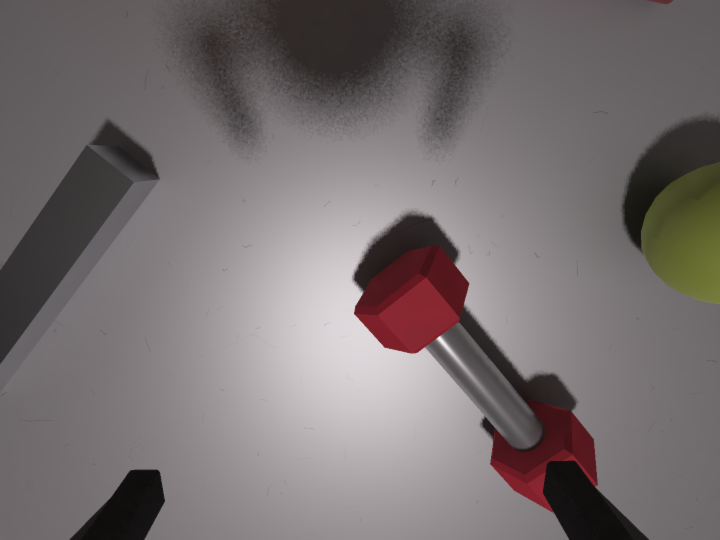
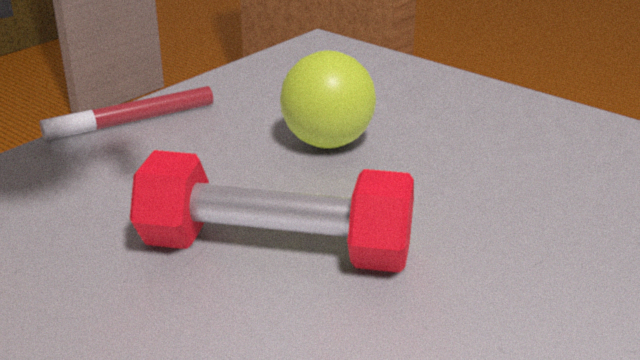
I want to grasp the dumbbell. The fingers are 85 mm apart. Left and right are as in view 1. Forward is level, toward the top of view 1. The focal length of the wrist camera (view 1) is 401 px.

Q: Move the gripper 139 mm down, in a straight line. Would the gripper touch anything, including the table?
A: Yes

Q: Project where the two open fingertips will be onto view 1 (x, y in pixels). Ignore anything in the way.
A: (276, 287) and (429, 285)
